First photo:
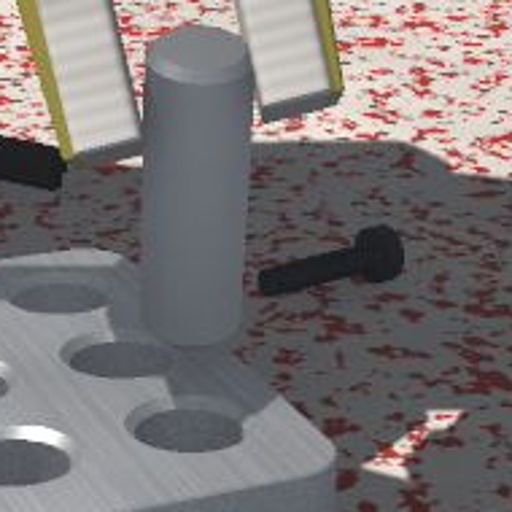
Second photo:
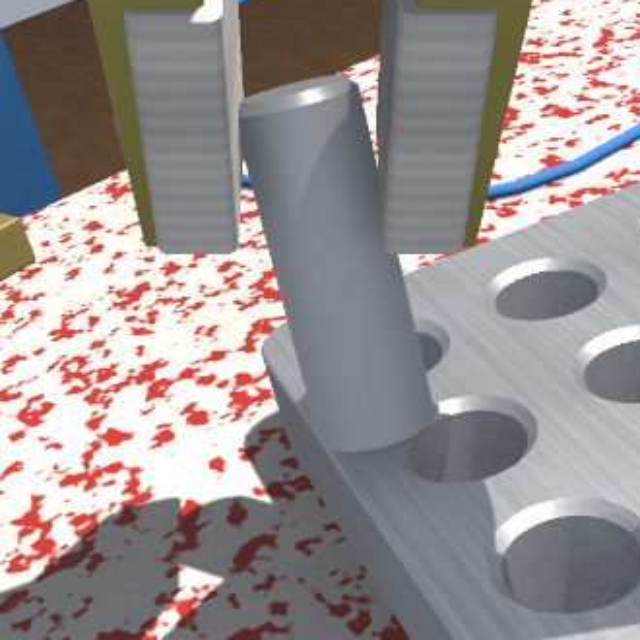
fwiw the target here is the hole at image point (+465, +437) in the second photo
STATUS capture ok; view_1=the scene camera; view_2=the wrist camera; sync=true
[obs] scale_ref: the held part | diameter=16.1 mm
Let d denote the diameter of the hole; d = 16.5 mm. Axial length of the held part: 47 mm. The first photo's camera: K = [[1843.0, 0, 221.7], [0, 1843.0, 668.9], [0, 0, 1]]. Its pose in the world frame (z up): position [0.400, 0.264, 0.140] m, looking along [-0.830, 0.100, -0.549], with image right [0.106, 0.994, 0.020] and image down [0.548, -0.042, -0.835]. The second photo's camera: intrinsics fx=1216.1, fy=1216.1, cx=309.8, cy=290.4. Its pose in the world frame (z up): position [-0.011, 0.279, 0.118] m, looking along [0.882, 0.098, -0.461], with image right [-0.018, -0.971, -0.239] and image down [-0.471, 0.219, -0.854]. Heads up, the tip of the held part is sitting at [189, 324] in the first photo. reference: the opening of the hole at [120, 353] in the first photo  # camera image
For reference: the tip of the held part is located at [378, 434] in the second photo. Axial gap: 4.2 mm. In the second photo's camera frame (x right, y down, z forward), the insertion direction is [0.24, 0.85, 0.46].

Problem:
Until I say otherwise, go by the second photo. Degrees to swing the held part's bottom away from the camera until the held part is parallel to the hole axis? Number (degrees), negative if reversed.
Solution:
12

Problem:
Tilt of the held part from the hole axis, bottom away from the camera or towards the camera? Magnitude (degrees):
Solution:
Towards, 12°
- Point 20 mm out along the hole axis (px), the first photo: [119, 232]
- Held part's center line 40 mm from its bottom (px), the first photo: [198, 95]
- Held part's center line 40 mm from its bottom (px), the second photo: [307, 146]
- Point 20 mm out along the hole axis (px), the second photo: [437, 312]
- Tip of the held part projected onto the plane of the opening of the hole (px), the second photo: [385, 458]
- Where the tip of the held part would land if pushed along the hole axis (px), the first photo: [189, 348]

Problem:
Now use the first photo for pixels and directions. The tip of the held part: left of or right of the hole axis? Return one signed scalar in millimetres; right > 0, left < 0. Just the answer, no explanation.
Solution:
11

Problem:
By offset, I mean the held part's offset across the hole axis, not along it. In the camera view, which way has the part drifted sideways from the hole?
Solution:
To the right
